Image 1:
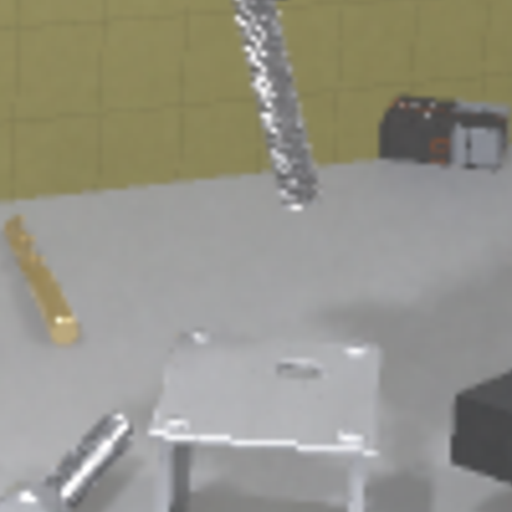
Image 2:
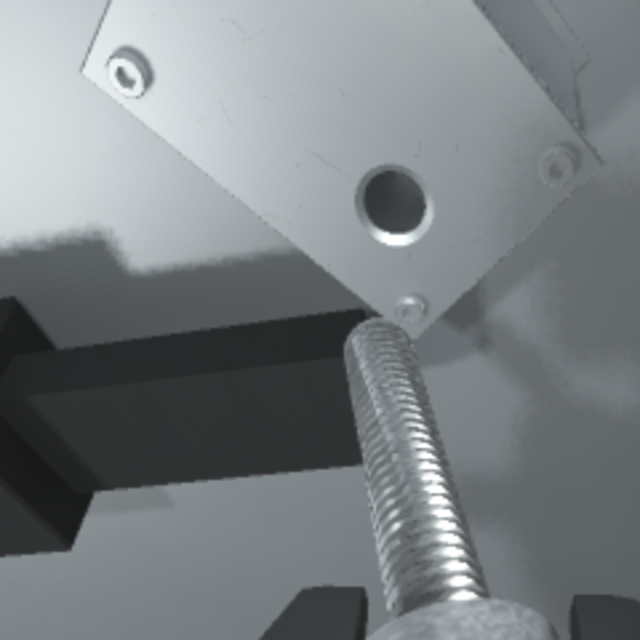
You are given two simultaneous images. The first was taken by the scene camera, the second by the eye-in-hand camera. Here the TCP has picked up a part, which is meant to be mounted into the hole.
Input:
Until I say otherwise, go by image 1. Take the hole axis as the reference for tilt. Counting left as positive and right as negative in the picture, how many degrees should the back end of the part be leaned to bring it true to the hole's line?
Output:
-16°
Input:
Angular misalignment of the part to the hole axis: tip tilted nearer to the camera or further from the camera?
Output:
nearer
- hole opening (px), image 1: (298, 369)
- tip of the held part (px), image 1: (301, 203)
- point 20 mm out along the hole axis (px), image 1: (303, 285)
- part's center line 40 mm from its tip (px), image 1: (261, 32)
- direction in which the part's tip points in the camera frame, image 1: [0.23, 0.96, 0.17]
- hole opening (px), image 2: (394, 206)
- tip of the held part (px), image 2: (378, 350)
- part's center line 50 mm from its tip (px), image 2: (439, 606)
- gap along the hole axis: 3.92 cm
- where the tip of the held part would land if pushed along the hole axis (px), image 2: (401, 201)
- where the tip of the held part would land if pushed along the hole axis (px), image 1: (292, 368)
